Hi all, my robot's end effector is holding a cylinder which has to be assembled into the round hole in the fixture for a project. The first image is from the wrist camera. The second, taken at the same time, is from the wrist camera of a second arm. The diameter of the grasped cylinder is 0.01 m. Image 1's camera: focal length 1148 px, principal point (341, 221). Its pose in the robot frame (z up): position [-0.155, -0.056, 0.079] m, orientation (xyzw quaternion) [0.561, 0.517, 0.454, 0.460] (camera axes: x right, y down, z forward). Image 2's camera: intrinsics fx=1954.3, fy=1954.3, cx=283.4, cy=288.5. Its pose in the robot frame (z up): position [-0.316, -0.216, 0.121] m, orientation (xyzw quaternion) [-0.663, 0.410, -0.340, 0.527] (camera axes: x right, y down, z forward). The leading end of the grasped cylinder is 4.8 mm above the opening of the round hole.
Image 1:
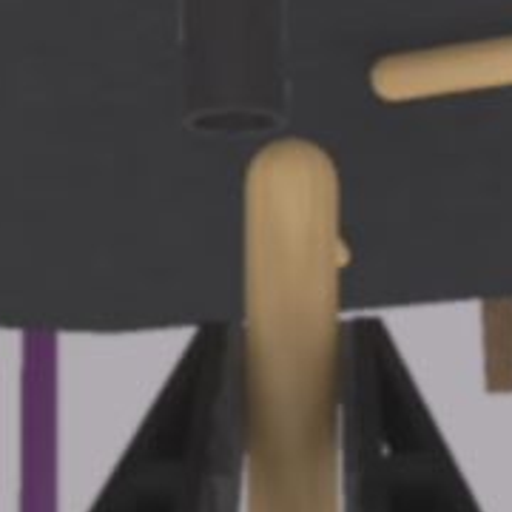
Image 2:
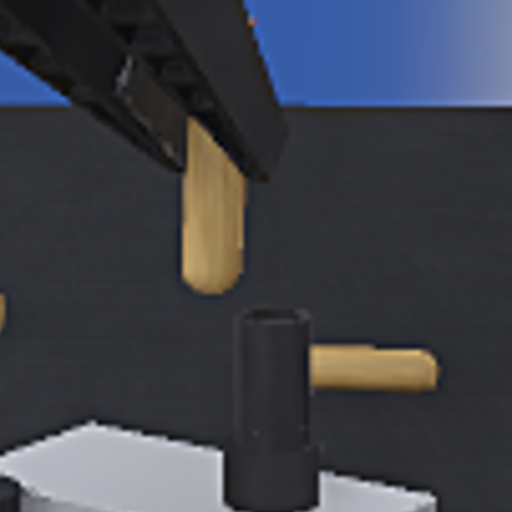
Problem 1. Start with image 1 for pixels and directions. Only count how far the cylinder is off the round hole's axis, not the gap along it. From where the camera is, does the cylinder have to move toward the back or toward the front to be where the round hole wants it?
back
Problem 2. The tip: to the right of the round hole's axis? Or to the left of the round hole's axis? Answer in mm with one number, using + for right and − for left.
6.5
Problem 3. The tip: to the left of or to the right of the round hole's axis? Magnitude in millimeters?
right, 6.5 mm
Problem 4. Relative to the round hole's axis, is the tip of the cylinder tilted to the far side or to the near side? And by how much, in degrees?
near side, 2.1°
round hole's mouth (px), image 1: (235, 122)
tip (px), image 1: (291, 140)
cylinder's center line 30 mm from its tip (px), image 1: (292, 413)
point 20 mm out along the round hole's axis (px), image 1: (238, 288)
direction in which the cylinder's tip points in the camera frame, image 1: [-0.01, -0.99, 0.13]
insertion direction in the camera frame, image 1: [-0.03, -0.99, 0.16]
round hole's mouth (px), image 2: (274, 315)
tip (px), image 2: (209, 293)
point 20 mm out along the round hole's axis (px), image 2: (276, 200)
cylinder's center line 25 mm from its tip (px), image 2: (217, 145)
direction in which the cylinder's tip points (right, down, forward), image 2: [-0.06, 0.98, 0.20]
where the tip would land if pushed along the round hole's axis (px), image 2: (209, 321)
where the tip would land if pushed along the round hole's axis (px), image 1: (290, 98)
